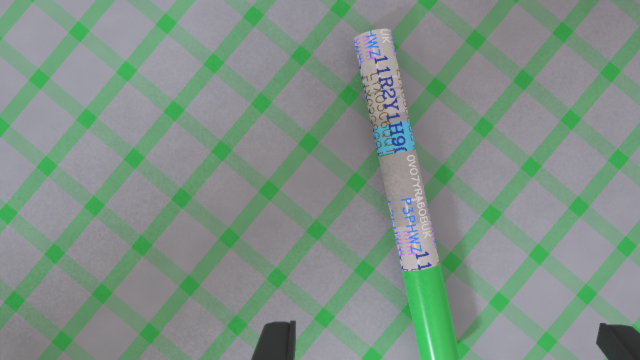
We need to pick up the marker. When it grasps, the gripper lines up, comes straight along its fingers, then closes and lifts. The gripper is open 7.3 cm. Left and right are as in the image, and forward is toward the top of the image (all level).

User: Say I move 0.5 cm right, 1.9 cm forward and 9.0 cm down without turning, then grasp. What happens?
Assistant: The fingers miss it, and close on air.

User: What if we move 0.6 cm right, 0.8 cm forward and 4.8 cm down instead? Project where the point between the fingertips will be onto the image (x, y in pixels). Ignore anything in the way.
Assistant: (431, 268)
